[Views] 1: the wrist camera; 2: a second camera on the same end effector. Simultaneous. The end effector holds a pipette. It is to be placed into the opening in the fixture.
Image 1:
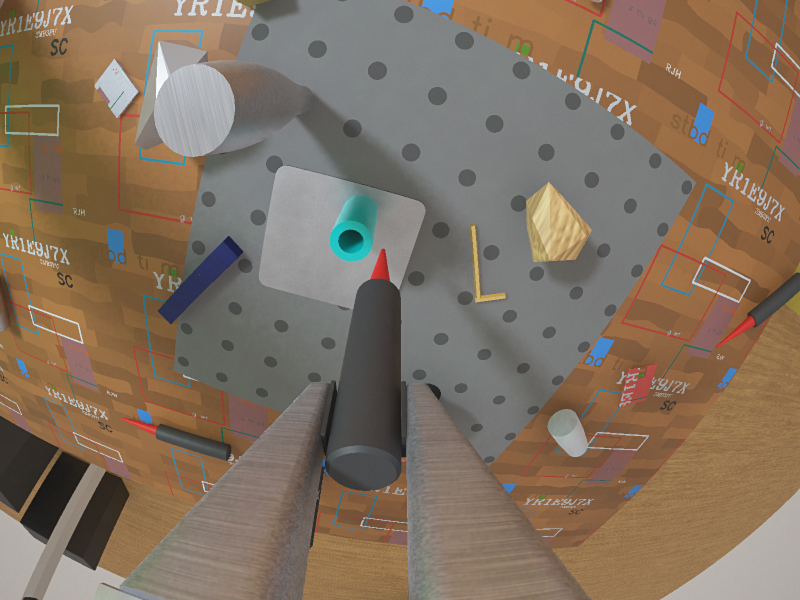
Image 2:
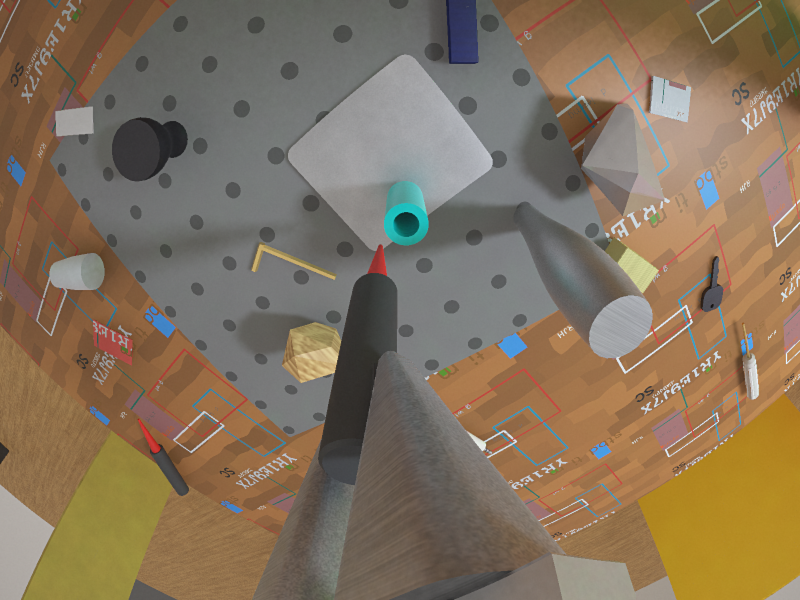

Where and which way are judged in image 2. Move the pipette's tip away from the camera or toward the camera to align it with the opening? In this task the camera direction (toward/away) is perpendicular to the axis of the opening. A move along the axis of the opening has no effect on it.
Toward
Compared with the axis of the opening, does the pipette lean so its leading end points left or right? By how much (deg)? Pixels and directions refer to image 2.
0 degrees
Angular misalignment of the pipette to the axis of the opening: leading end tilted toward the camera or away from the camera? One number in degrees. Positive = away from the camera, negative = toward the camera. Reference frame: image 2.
0
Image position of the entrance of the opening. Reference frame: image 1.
(350, 241)
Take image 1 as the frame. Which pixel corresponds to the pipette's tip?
(383, 250)
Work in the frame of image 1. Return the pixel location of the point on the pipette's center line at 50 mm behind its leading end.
(377, 304)
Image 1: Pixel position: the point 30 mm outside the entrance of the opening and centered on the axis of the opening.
(342, 268)
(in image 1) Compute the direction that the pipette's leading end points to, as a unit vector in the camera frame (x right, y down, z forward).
[0.00, -0.49, 0.87]
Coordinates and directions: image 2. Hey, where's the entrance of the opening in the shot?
(406, 224)
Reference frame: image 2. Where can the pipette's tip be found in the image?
(380, 246)
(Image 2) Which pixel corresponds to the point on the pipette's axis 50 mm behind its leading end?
(374, 299)
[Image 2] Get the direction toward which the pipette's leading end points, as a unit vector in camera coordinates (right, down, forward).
[0.00, -0.49, 0.87]
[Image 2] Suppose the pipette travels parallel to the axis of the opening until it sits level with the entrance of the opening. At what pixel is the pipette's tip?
(380, 245)
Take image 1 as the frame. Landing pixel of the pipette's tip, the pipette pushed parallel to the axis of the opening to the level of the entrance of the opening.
(383, 249)
